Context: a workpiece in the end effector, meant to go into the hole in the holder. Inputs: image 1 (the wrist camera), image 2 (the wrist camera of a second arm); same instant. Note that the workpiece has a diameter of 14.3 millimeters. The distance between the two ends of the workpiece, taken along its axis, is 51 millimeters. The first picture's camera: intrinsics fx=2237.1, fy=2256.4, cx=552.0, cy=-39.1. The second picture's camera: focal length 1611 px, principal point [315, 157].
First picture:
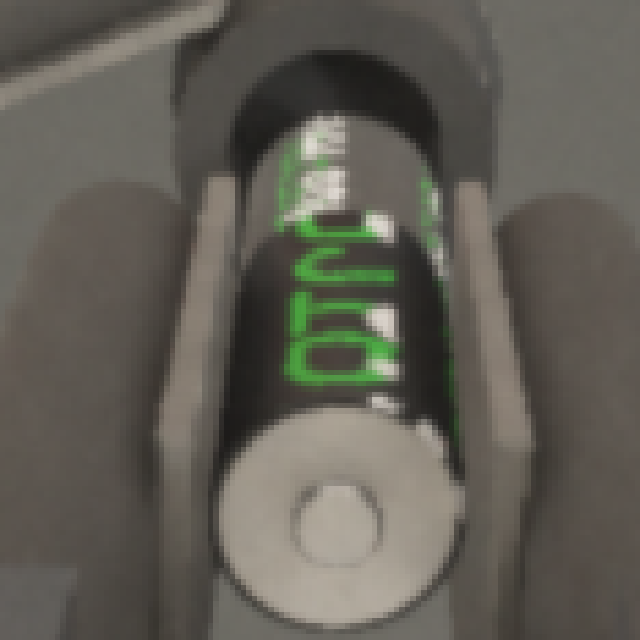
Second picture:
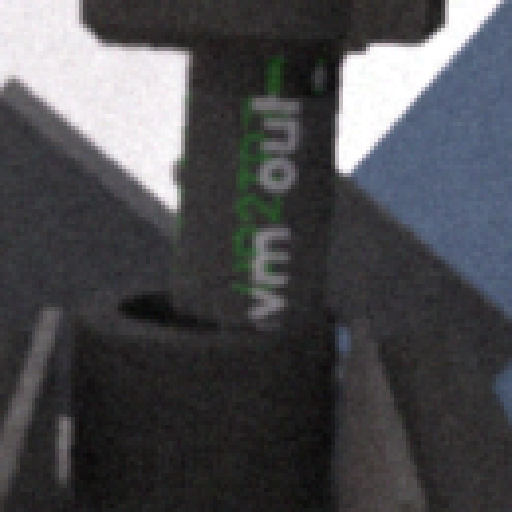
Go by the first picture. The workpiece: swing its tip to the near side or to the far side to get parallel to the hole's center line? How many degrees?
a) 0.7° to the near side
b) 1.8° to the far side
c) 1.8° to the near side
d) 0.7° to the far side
b

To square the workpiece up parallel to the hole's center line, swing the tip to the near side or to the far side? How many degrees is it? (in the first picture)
far side, 1.8°

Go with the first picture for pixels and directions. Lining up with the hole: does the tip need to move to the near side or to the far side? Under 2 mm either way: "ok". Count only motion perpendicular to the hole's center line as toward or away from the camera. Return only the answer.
near side

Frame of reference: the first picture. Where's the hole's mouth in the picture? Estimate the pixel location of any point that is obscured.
[336, 153]

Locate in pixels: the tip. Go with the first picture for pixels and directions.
[343, 205]

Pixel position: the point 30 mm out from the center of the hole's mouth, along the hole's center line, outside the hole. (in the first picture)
[333, 292]

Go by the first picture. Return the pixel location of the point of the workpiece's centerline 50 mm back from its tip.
[337, 518]

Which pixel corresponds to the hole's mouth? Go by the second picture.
[206, 309]

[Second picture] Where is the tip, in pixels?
[248, 309]

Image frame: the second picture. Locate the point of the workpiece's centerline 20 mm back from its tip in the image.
[263, 93]

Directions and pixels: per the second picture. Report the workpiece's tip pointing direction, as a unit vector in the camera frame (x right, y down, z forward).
[-0.08, 0.99, 0.14]

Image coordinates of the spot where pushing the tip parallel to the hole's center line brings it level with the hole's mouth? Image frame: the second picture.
[248, 313]

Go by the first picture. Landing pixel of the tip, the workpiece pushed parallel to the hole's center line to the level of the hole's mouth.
[343, 203]
